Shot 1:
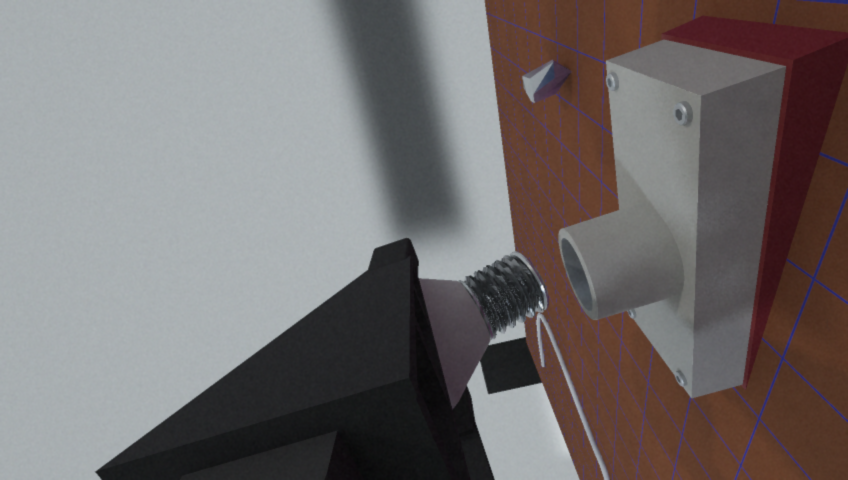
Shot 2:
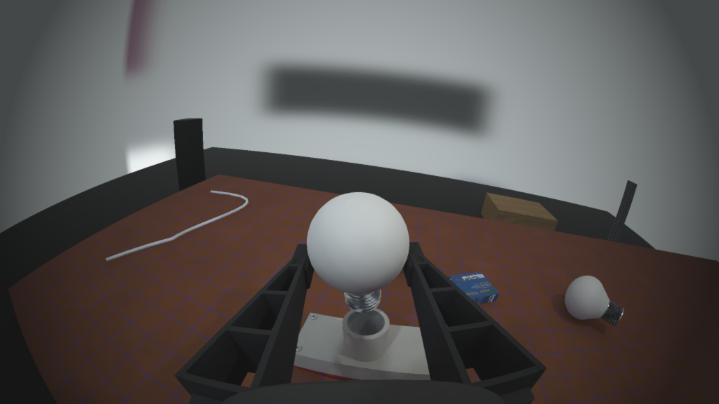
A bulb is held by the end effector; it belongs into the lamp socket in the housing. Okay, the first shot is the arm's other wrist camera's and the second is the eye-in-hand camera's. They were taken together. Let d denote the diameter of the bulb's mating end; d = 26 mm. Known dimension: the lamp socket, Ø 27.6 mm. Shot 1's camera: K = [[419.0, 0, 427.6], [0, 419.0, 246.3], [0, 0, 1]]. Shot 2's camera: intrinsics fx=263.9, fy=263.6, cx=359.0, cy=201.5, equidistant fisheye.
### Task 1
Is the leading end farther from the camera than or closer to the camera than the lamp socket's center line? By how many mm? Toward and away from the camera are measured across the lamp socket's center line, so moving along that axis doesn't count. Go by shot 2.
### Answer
9.5 mm farther

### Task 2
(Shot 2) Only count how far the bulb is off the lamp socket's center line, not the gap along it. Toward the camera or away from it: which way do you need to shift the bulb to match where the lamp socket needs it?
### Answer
Toward

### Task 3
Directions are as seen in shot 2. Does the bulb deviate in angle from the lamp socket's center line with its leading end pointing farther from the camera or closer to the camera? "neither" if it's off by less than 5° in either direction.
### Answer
Farther

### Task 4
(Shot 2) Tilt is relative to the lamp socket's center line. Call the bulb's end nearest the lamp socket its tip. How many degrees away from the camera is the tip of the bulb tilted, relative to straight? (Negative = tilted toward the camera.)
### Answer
17°

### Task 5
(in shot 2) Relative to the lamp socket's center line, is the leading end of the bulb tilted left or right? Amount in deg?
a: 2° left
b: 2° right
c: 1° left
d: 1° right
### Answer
b
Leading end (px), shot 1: (530, 279)
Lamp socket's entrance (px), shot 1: (576, 274)
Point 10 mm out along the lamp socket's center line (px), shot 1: (548, 282)
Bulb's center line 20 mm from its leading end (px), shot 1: (485, 303)
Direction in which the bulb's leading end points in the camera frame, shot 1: [0.88, -0.45, 0.16]
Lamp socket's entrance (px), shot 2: (365, 321)
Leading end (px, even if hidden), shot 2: (363, 298)
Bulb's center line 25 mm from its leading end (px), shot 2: (361, 278)
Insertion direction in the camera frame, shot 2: [0.01, 0.94, 0.35]
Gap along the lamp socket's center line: 15.0 mm
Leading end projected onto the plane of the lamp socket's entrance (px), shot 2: (363, 312)
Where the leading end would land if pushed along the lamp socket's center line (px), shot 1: (568, 267)
